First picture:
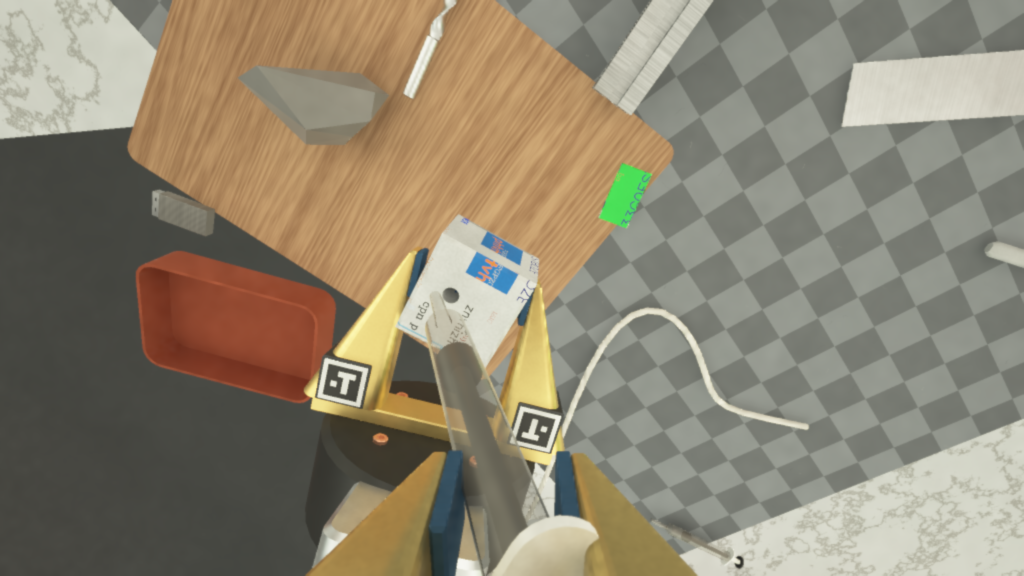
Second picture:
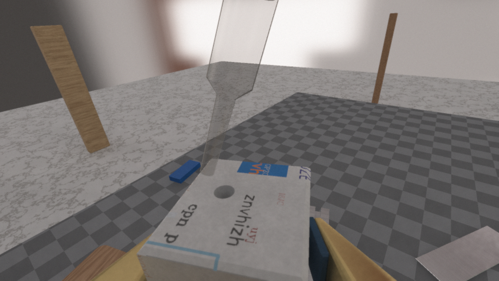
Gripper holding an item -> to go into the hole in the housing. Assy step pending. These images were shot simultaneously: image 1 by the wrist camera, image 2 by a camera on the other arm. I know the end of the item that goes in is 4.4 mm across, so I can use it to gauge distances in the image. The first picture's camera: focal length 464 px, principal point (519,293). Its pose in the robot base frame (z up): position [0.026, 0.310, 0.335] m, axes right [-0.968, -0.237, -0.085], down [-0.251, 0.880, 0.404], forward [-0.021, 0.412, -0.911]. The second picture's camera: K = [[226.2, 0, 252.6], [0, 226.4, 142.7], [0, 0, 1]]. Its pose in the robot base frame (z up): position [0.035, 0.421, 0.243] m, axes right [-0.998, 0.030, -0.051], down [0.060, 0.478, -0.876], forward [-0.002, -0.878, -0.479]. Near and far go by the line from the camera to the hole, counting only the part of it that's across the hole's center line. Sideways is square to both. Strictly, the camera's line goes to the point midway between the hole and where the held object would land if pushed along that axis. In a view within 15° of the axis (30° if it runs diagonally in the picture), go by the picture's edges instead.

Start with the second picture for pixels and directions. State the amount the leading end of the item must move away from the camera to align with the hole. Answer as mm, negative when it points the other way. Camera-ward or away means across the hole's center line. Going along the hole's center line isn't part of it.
-2

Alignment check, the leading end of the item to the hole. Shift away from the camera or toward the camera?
toward

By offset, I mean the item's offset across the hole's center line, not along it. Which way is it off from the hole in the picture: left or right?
Left

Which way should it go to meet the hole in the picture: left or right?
Right

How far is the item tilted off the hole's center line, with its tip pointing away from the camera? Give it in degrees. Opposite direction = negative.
-2

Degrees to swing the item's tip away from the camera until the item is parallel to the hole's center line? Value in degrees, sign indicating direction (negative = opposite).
+2

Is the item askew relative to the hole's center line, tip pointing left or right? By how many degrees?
left, 20°

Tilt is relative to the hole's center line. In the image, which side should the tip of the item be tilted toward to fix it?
Right
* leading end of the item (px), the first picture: (435,296)
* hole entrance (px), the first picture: (450,295)
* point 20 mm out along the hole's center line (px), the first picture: (436,323)
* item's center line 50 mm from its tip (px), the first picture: (463,382)
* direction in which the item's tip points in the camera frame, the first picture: [-0.28, -0.35, 0.89]
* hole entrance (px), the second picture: (224,191)
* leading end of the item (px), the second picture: (207,172)
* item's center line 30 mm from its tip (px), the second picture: (238,48)
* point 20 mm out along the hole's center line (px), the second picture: (215,119)
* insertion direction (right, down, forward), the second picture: [0.04, 0.89, 0.45]
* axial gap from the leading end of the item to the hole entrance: 6 mm
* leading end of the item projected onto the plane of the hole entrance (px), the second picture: (209,190)
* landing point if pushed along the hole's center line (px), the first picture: (439,289)

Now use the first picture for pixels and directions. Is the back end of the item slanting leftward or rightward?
It slants rightward.
